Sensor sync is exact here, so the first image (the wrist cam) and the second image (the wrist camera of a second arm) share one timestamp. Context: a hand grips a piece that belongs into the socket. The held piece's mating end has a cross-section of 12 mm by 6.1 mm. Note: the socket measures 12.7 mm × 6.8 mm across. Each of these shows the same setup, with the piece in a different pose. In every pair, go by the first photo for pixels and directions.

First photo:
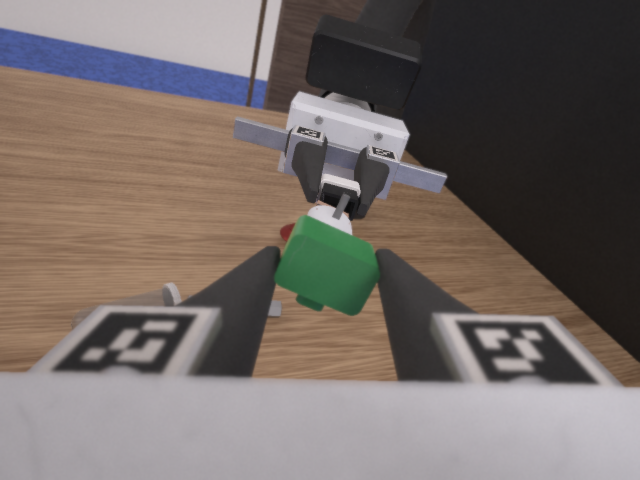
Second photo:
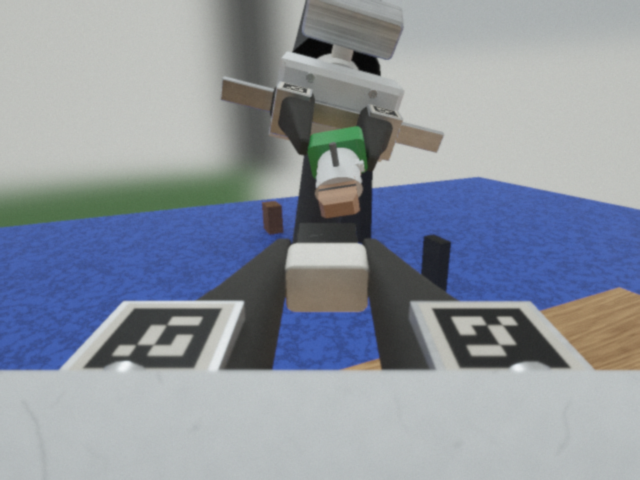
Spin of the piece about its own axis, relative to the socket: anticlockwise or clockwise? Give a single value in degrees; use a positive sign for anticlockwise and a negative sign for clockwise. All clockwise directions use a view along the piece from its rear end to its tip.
-10.0
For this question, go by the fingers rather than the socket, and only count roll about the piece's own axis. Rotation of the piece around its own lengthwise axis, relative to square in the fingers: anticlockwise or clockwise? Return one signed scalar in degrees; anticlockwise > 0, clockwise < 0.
-23.7
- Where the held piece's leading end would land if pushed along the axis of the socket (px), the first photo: (330, 199)

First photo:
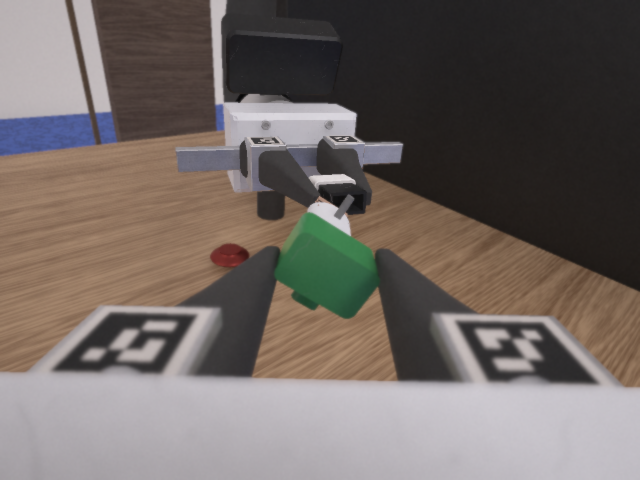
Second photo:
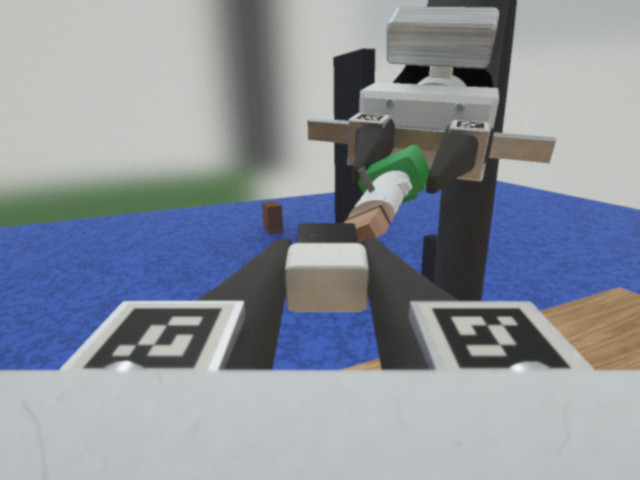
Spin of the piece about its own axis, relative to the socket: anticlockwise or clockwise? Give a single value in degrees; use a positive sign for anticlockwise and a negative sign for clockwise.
-31.8
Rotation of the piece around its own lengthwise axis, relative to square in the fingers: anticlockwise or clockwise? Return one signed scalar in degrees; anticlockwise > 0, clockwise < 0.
-31.8
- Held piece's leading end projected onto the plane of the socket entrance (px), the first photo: (326, 207)
